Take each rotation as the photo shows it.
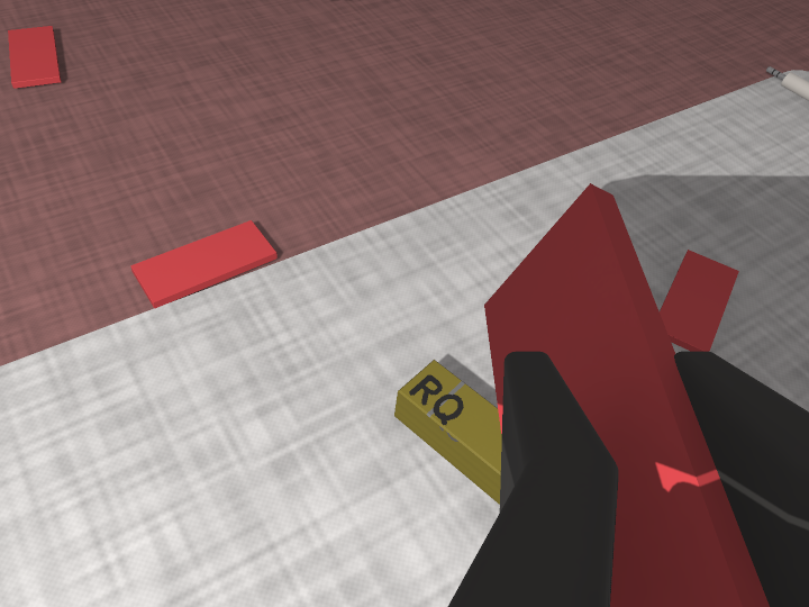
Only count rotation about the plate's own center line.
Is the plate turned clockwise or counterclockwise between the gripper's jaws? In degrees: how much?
Clockwise, 29°
